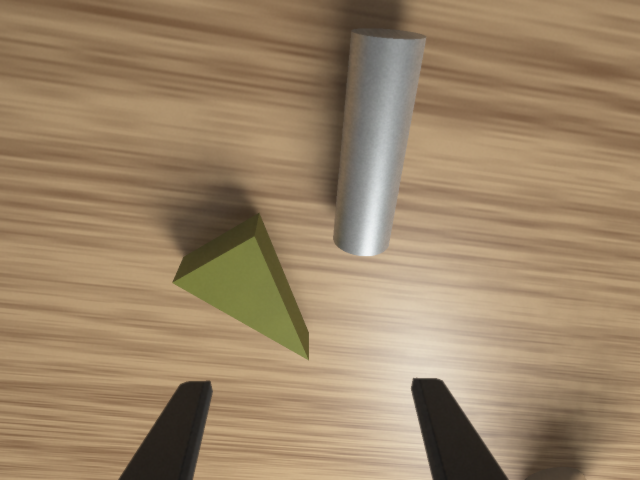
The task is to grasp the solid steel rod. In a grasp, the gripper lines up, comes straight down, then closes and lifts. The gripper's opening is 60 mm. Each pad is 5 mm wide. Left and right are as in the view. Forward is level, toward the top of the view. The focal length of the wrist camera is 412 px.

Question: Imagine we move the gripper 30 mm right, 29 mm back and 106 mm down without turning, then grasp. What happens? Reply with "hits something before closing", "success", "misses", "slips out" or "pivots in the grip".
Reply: misses

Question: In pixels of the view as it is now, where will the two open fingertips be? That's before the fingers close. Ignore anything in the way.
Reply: (311, 255) and (419, 255)

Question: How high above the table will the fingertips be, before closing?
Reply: 18 mm

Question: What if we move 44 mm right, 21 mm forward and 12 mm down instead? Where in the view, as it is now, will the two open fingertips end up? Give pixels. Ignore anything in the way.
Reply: (358, 302) and (558, 300)

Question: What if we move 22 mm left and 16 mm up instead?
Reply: (116, 437) and (341, 433)
